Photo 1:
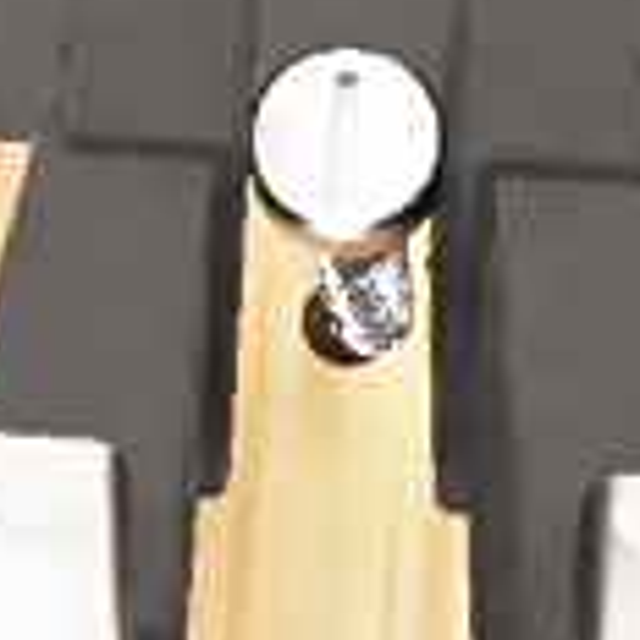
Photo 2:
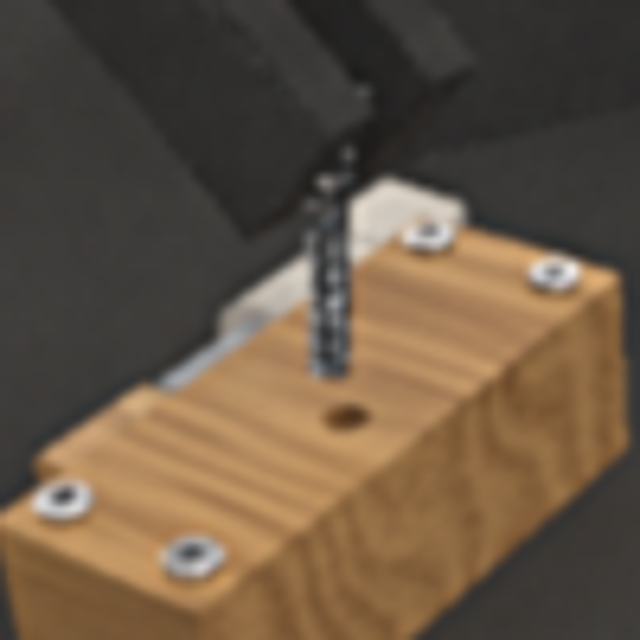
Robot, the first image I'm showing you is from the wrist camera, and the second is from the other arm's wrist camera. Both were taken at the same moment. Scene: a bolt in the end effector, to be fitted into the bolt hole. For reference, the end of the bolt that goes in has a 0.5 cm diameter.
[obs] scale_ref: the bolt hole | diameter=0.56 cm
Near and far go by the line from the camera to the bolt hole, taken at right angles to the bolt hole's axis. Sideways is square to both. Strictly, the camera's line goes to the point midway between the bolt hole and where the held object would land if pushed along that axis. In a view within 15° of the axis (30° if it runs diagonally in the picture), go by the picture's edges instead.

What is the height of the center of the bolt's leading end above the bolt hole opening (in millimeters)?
6.2

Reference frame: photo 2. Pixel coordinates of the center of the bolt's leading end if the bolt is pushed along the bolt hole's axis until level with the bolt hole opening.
(335, 418)

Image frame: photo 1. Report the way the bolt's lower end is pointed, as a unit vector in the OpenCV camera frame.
[0.13, 0.32, 0.94]

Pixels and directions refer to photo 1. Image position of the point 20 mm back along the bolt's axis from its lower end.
(358, 219)

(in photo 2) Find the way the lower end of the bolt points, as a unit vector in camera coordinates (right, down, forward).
[0.00, 0.92, 0.38]

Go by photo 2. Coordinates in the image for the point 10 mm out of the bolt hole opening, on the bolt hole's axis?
(337, 343)

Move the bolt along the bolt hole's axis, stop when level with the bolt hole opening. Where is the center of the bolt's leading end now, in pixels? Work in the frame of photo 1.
(357, 340)

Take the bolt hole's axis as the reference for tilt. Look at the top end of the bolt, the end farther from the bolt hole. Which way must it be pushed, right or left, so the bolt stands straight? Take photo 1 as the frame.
Right

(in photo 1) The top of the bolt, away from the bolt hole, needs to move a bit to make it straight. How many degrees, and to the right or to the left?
9° to the right

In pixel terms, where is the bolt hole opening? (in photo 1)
(347, 322)

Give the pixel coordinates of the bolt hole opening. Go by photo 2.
(346, 418)

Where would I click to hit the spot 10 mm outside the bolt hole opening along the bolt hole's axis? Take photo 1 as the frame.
(372, 278)

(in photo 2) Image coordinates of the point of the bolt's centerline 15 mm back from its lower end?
(330, 247)

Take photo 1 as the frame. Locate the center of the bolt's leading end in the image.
(373, 314)

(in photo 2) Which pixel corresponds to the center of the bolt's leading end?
(329, 373)

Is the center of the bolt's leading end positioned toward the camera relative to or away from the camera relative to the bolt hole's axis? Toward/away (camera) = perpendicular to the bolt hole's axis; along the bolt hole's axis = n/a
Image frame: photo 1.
toward

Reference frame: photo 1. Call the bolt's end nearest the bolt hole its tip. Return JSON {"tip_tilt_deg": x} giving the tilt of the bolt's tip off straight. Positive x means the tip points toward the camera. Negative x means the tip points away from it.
{"tip_tilt_deg": -6}

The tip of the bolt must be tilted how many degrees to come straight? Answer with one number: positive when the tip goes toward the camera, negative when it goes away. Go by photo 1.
+6°

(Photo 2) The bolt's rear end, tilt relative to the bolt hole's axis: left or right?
right

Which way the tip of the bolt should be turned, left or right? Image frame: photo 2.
It should be turned to the right.
